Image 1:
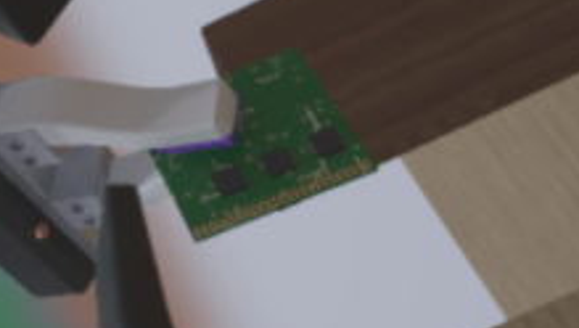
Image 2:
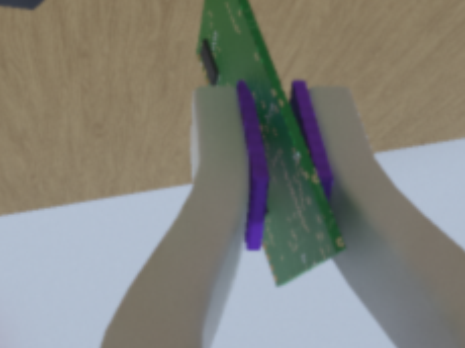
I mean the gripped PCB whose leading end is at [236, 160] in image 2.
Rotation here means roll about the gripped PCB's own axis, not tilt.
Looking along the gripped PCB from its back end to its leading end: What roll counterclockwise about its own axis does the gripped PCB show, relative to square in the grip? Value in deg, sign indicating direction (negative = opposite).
16

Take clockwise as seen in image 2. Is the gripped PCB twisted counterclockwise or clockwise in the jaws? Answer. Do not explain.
Counterclockwise

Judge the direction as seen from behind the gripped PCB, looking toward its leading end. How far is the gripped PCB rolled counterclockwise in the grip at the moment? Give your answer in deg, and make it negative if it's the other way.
16

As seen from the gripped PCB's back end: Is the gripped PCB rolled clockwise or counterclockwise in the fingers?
Counterclockwise
